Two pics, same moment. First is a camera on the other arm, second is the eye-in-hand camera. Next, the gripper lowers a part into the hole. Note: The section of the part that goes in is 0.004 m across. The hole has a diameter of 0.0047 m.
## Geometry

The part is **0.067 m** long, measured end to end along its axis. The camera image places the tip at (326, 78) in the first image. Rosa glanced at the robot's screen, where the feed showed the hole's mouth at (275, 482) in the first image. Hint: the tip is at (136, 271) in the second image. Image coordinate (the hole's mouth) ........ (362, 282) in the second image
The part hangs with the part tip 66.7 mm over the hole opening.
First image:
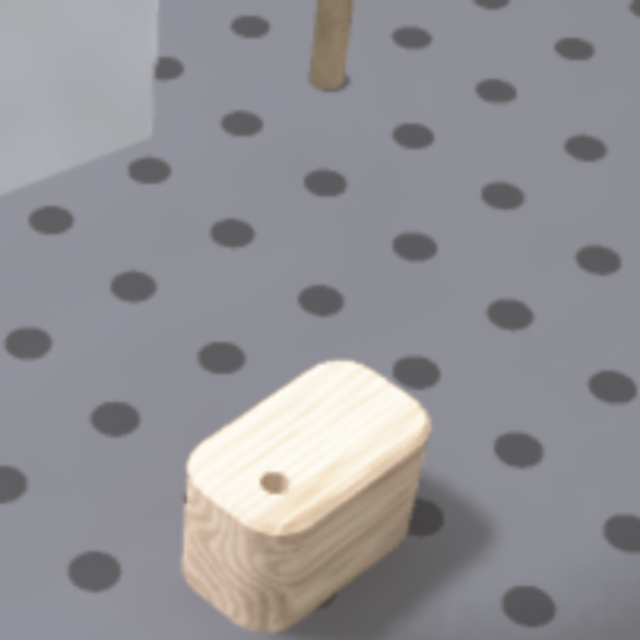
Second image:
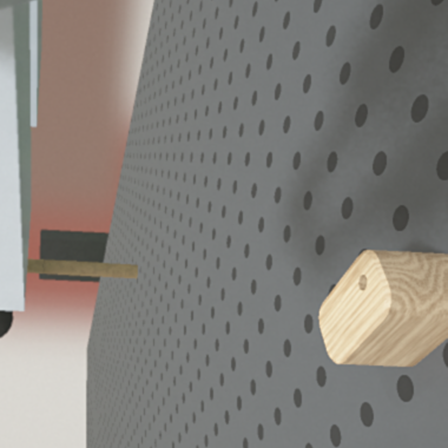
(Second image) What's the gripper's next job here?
It's lined up and straight, so push it straight in.
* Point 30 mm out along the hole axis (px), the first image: (295, 326)
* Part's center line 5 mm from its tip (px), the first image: (331, 38)
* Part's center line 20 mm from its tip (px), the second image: (67, 267)
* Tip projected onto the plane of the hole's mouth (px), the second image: (362, 282)
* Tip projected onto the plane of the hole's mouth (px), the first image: (275, 482)
